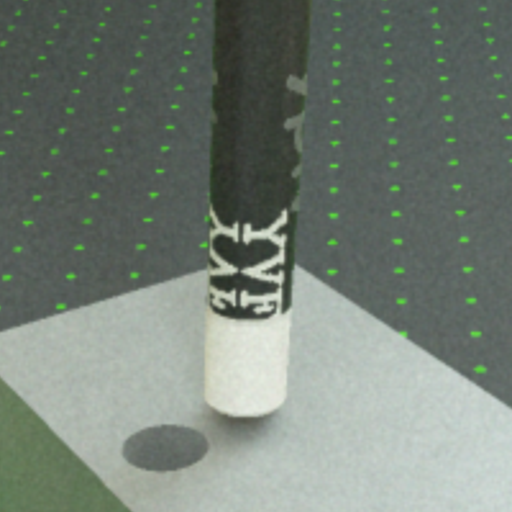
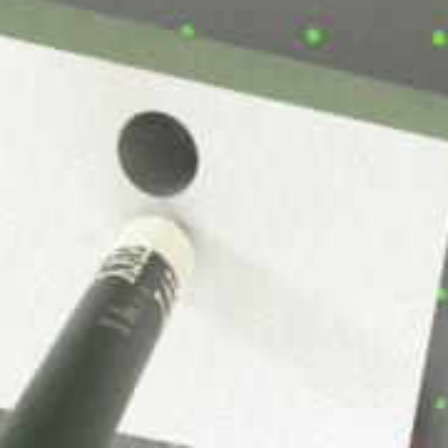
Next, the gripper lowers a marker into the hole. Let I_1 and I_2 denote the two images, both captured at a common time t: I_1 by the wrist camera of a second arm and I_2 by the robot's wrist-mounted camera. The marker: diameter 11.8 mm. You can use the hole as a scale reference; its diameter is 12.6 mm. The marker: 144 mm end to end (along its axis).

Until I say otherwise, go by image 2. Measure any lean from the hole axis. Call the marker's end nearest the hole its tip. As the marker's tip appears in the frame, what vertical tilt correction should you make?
Tip tilted down
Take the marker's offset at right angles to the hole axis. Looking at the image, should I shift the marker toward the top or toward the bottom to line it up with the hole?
Shift it toward the top of the image.
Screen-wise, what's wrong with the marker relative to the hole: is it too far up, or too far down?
It's too far down on the screen.
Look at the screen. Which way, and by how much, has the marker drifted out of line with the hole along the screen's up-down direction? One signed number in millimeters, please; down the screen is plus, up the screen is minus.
+14 mm
